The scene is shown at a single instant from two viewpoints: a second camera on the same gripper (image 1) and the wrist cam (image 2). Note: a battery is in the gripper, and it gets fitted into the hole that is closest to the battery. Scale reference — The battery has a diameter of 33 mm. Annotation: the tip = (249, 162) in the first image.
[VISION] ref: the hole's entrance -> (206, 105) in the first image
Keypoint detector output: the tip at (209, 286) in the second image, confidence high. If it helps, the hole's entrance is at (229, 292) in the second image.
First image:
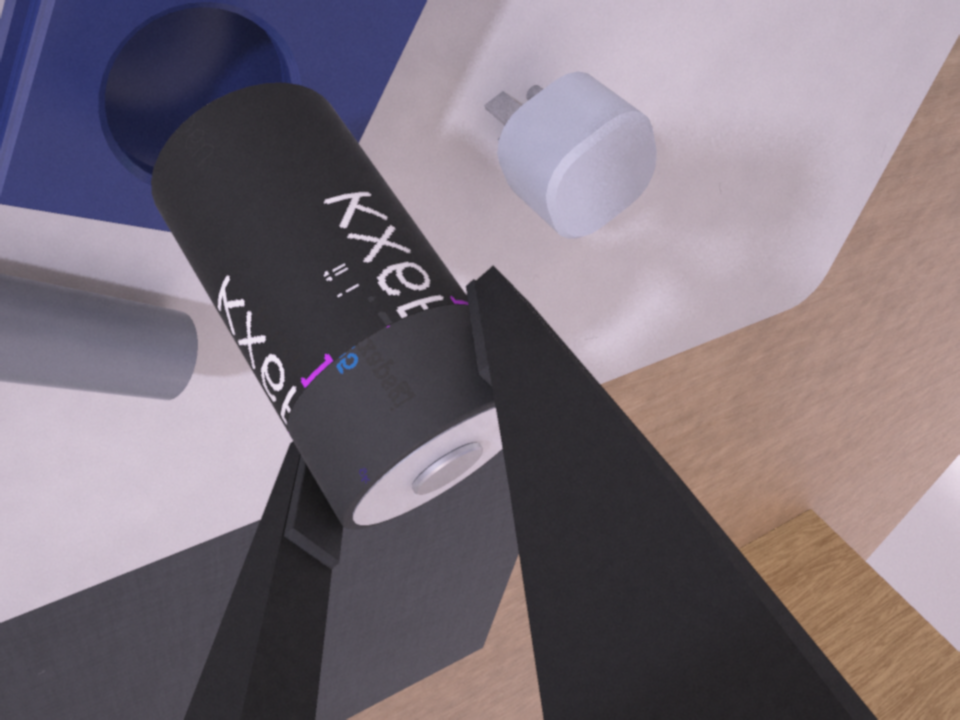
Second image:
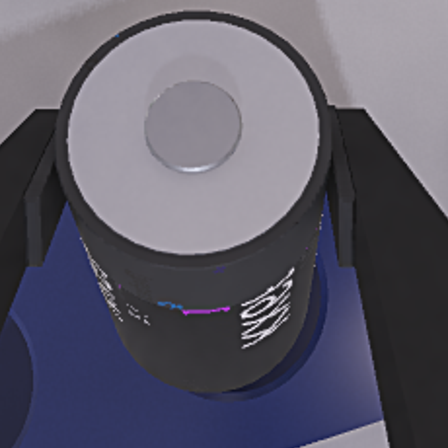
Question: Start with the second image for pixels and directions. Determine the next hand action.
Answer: Swing the battery's rear end 8° to the left and 14° toward the bottom of the picture, pivoting on its tip. Then push it straight in.
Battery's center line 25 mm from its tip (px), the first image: (322, 275)
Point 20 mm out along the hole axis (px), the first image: (249, 162)
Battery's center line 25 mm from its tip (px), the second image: (204, 233)
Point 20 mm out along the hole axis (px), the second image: (208, 286)
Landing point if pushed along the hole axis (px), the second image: (229, 291)
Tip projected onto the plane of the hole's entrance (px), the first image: (206, 106)
